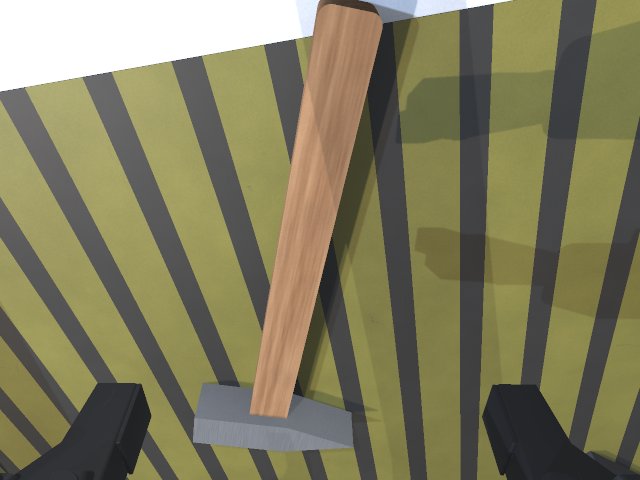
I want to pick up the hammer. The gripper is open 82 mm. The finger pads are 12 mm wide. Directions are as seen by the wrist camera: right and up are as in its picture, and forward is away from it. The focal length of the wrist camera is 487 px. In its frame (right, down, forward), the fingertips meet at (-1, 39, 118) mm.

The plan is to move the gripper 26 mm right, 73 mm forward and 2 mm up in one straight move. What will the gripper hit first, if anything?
Nothing

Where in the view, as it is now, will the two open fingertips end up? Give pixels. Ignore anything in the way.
(281, 333) and (490, 334)

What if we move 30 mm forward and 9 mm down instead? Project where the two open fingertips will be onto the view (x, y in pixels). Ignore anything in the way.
(182, 397) and (452, 398)

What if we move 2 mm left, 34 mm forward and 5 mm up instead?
(179, 347) and (442, 347)

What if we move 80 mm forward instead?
(217, 334) and (419, 335)
